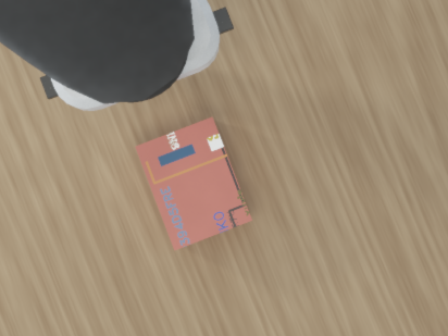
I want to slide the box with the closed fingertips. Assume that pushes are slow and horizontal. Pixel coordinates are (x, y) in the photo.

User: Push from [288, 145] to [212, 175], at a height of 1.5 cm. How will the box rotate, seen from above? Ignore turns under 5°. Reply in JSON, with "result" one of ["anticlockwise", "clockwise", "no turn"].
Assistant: {"result": "no turn"}
